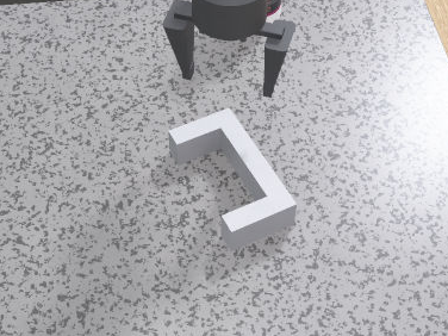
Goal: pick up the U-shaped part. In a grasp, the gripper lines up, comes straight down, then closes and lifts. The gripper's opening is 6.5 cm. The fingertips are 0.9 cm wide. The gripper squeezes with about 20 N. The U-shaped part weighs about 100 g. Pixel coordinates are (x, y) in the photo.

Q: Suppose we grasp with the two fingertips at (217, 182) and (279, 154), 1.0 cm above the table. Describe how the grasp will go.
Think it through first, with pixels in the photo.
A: Way in: clear.
The fingers overlap it by 2.0 cm from their tips.
Width at the pads: 1.7 cm
Once gripped, the pads press on it head-on.
Weight: about 100 g
Center of mass: (239, 172), 1.3 cm horizontally from the middle of where it's gripped
The pads can hold that.
Answer: It's held firmly, and lifts cleanly.
